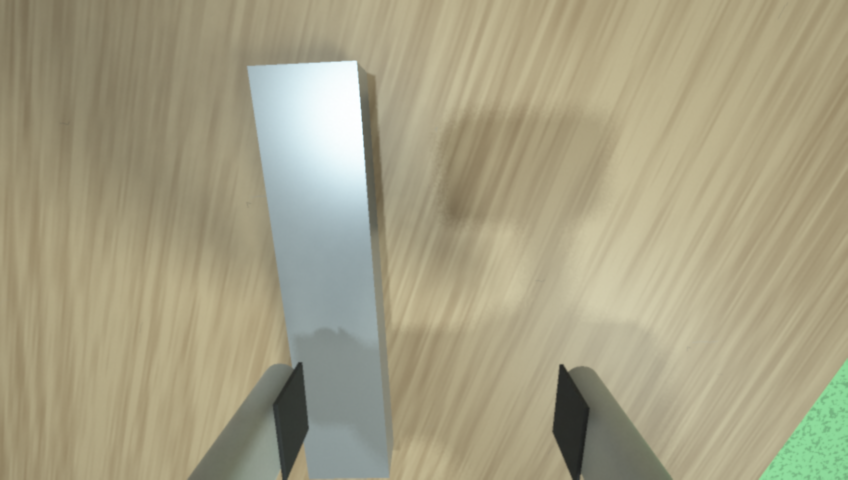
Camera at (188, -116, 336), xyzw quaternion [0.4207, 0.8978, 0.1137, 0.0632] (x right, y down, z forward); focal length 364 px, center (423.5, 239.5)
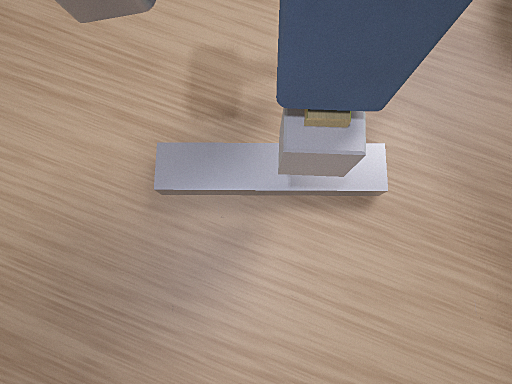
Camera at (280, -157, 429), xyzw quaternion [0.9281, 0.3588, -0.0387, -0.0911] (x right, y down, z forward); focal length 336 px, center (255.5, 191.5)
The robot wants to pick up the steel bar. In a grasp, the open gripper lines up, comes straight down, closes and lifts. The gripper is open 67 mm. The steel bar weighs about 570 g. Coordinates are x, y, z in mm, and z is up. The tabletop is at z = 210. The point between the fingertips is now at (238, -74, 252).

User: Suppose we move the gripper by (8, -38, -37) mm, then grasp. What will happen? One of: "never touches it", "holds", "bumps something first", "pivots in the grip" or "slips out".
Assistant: holds

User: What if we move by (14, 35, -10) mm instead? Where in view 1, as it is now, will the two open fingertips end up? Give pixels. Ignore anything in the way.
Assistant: (381, 464) and (592, 467)

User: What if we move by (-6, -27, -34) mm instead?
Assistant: (283, 275) and (478, 276)

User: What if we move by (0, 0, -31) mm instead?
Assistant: (335, 336) and (525, 338)

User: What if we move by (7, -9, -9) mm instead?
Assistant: (277, 374) and (505, 376)
